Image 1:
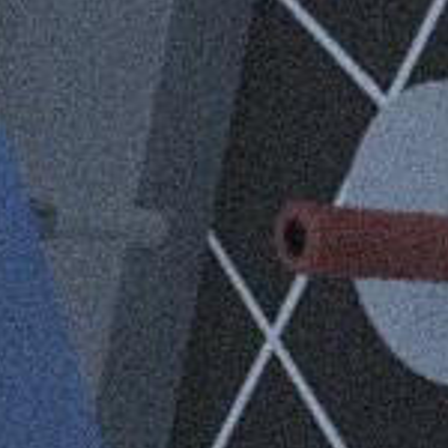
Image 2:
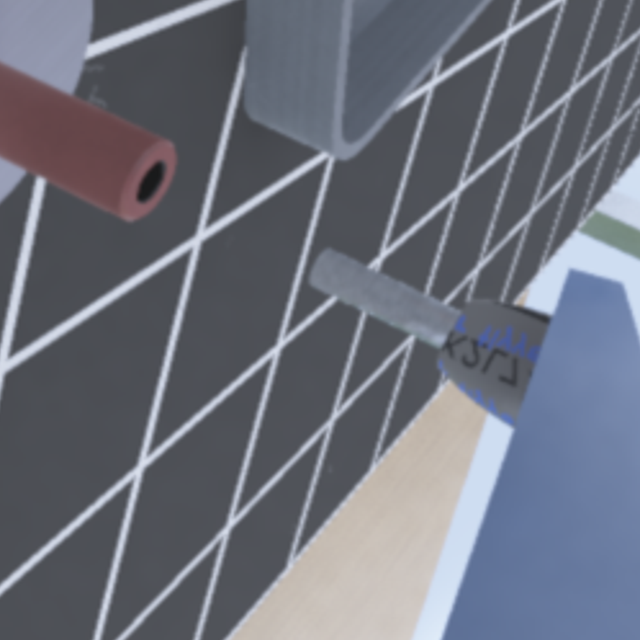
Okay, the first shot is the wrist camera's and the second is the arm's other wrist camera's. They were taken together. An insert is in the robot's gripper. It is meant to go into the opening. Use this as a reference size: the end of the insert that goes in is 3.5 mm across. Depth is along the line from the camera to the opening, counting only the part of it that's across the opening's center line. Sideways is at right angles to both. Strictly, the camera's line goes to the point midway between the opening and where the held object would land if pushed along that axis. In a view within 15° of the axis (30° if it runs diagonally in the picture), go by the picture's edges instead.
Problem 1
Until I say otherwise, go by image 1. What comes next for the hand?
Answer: It's lined up and straight, so guide it straight in.
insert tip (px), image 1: [157, 228]
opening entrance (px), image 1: [294, 238]
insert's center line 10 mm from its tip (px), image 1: [75, 222]
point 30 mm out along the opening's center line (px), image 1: [58, 221]
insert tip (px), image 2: [319, 266]
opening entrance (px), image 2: [151, 182]
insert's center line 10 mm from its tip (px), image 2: [417, 314]
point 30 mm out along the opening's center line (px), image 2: [437, 320]
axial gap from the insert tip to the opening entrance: 18 mm
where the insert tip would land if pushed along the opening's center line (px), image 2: [150, 184]
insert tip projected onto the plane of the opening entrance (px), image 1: [295, 237]
